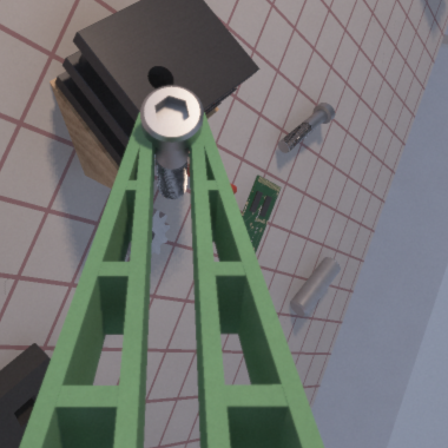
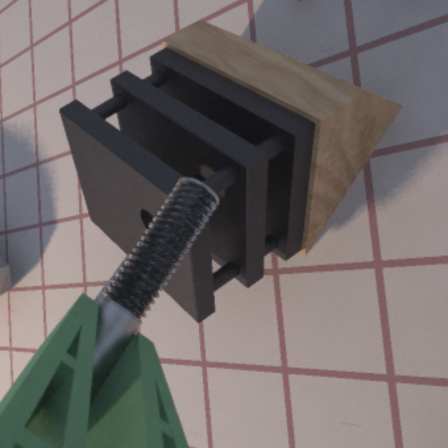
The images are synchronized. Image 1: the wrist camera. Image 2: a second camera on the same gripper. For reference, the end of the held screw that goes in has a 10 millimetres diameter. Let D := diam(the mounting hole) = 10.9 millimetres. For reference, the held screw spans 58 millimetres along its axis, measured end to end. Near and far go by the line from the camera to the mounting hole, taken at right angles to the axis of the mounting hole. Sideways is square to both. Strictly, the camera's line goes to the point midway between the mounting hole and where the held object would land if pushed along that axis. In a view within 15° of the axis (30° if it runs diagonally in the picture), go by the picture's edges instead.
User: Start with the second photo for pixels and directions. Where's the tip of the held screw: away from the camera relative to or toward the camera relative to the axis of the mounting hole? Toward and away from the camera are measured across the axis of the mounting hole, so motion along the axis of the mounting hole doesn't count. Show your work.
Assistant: The second photo: leading end at (199, 190), mounting hole at (151, 225)
The first photo: leading end at (172, 186), mounting hole at (161, 78)
Let g be the gap along the axis, d the offset away from the second photo's camera, and s the offset downward in the second photo
s ≈ -0.8 mm
In the second photo it looks -12.3 mm out along the axis: 0.94 g + 0.35 d = -12.3
In the first photo it looks 26.3 mm across the axis (right is positive): -0.59 d - 0.81 s = 26.3
Solving: g = 3.1 mm, d = -43.5 mm
So: toward
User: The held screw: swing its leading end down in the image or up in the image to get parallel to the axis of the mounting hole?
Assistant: down
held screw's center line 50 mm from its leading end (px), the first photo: (172, 125)
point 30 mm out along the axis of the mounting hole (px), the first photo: (193, 38)
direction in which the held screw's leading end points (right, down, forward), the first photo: [-0.01, 0.46, 0.89]
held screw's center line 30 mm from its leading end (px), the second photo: (122, 308)
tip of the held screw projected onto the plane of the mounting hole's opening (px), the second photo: (210, 183)
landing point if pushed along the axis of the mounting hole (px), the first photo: (168, 188)
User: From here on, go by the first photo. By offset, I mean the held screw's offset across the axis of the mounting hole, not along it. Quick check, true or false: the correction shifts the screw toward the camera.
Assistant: False
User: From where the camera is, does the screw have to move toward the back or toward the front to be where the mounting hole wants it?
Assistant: back
